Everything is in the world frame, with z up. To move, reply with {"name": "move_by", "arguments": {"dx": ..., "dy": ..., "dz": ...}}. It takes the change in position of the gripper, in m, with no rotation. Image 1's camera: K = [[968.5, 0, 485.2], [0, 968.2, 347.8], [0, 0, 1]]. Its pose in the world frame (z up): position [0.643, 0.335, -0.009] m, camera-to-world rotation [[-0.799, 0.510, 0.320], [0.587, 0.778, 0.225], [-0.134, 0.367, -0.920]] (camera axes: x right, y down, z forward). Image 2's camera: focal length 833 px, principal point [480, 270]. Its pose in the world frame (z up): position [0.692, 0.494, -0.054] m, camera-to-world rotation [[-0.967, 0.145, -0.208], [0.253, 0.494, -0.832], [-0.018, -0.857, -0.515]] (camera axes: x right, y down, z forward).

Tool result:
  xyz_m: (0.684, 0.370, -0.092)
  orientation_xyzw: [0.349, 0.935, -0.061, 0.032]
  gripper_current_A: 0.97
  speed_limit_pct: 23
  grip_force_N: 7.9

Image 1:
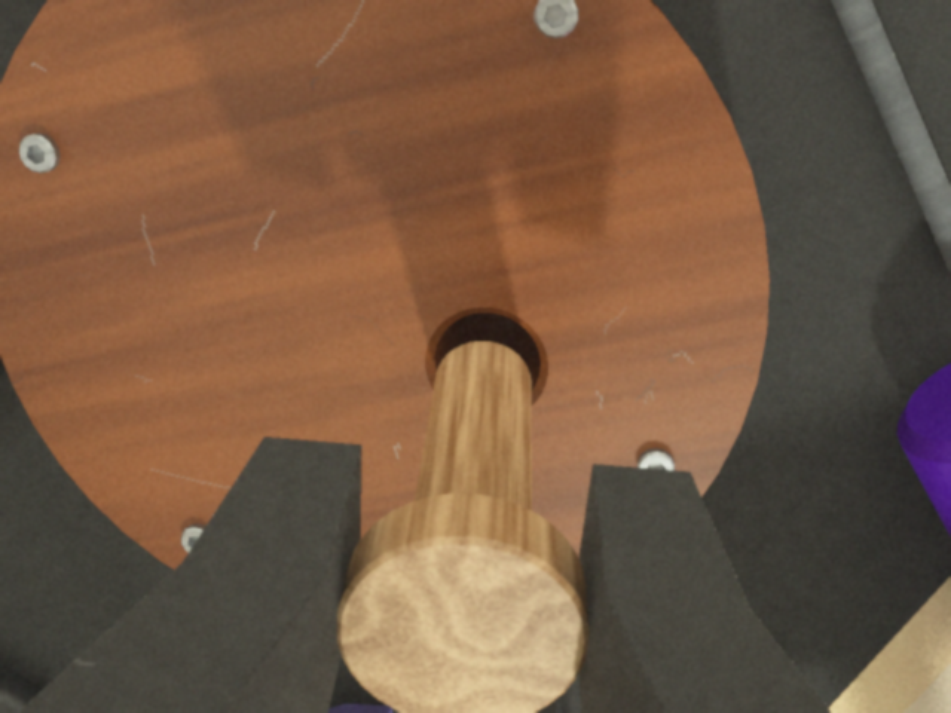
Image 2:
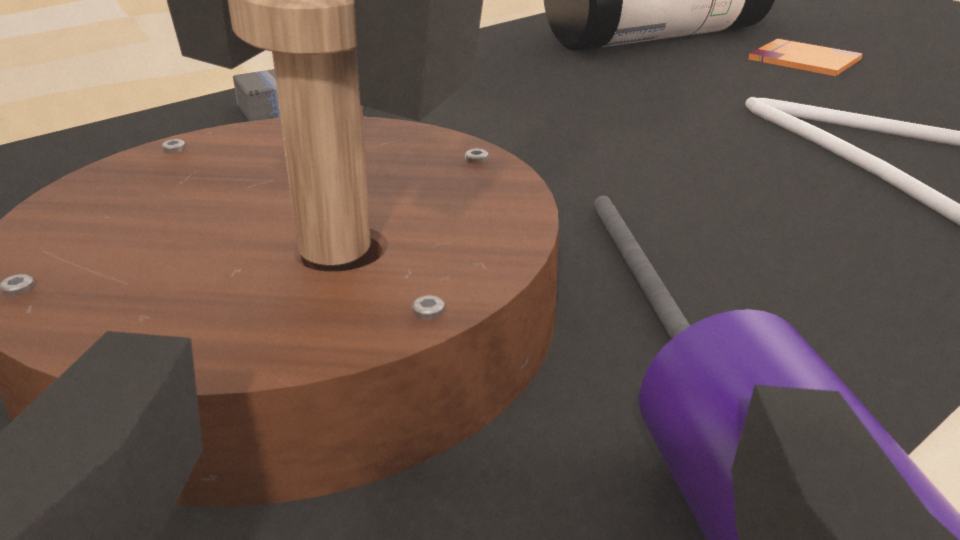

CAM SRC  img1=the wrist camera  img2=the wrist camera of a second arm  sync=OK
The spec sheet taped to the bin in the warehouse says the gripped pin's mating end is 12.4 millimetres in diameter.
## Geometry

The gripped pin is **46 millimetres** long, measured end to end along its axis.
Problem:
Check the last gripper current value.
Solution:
0.97 A
